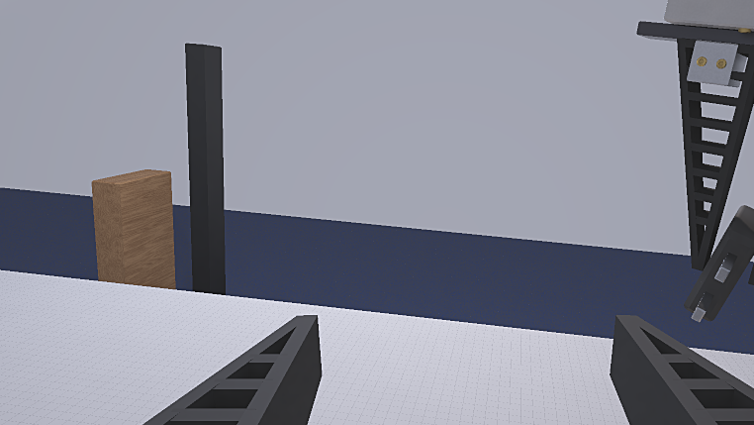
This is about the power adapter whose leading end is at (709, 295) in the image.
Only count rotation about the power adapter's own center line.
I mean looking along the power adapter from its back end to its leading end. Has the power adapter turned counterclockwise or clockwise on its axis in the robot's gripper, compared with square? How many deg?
Counterclockwise, 13.5 degrees
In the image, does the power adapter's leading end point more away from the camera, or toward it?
Toward
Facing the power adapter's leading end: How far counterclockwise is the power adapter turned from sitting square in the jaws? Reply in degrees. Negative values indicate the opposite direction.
-13.5
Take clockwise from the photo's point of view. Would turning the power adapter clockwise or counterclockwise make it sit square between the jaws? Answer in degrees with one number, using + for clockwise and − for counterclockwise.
-13.5
